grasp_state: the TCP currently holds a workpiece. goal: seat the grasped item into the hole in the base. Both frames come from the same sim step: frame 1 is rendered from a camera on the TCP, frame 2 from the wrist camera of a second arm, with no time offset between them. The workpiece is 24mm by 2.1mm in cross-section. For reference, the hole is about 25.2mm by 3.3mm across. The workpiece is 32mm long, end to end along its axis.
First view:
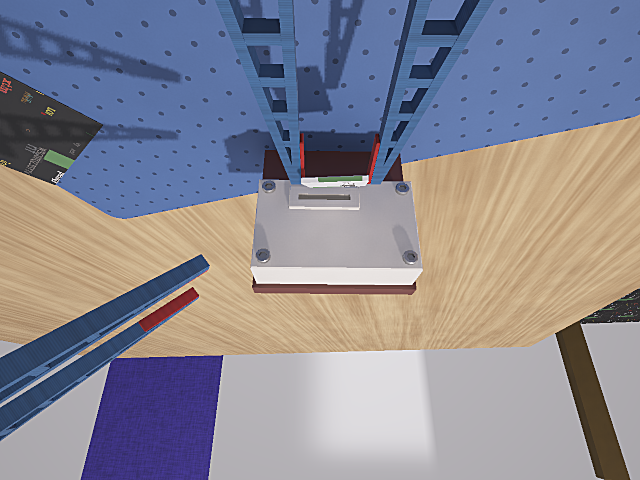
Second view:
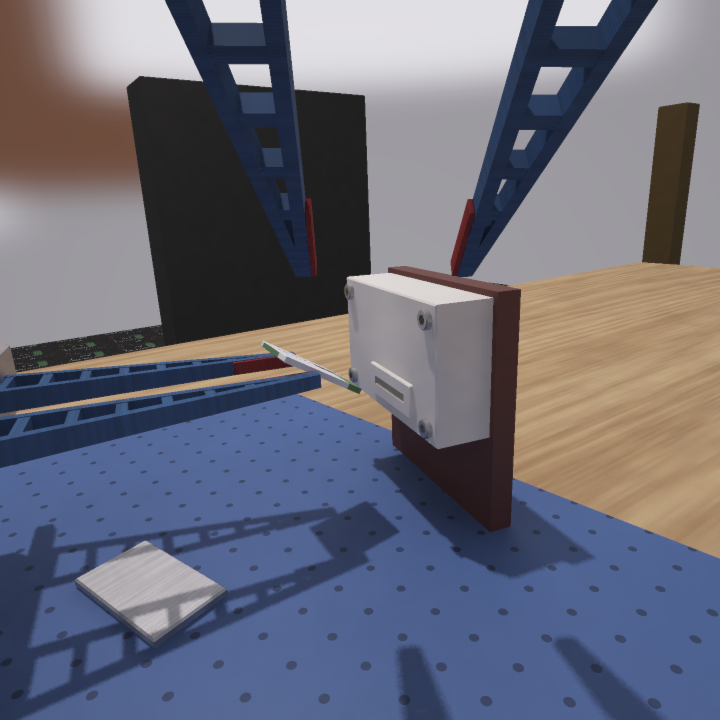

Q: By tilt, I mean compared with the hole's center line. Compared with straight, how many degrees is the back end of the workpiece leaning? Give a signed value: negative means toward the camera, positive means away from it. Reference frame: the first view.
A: -32.2°
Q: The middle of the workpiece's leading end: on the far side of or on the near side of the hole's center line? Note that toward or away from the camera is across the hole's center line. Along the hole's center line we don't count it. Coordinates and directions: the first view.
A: near side
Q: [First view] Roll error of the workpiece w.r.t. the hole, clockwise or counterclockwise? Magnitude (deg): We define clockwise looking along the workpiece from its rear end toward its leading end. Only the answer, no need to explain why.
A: 0.9° counterclockwise
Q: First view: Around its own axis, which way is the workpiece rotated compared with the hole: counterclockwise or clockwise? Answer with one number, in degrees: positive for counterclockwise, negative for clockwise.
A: 0.9
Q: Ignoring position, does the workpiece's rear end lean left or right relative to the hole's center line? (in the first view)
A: left
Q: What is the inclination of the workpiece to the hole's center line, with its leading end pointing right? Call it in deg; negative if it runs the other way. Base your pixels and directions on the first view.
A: 3.4
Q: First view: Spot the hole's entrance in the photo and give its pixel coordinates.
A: (324, 196)
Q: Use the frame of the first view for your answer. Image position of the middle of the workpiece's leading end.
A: (337, 184)
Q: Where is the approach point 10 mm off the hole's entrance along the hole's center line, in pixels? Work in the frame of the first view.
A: (324, 184)
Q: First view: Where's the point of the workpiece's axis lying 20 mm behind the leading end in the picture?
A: (335, 181)
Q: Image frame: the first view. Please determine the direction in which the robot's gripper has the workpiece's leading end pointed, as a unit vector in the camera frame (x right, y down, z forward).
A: [0.09, -0.10, 0.99]
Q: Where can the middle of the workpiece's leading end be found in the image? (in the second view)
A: (345, 382)
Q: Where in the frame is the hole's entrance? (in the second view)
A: (388, 388)
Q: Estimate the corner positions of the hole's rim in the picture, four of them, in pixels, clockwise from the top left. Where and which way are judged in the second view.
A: (374, 375), (403, 394), (403, 403), (375, 383)
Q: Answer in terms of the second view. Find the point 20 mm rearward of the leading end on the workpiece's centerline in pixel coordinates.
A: (301, 363)
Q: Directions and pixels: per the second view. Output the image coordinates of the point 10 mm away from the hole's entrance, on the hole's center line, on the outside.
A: (363, 392)
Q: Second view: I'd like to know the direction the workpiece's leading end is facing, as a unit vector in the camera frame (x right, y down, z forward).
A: [0.77, 0.36, 0.53]
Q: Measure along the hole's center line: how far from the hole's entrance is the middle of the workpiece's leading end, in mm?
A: 14.9 mm
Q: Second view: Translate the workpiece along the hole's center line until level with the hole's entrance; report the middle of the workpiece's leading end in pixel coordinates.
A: (382, 376)
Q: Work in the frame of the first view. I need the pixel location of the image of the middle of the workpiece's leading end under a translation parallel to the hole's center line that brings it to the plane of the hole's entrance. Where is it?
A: (335, 202)
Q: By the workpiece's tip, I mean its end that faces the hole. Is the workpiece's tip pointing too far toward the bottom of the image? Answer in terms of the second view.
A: Yes
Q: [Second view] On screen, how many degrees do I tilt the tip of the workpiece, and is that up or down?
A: 27.3°, up
